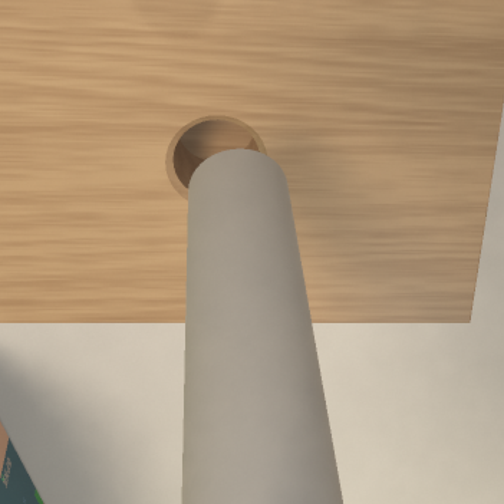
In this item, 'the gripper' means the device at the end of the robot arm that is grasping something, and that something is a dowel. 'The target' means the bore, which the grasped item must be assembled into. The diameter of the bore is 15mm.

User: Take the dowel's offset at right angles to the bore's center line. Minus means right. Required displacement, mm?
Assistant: 3.1 mm

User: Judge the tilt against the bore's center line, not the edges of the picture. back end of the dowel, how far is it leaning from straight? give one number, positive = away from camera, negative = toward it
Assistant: +8°

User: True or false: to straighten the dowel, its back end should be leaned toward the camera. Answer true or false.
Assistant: true

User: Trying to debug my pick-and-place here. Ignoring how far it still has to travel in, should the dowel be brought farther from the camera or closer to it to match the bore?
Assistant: Farther

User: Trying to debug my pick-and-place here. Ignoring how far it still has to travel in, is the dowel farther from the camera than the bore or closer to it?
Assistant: Closer
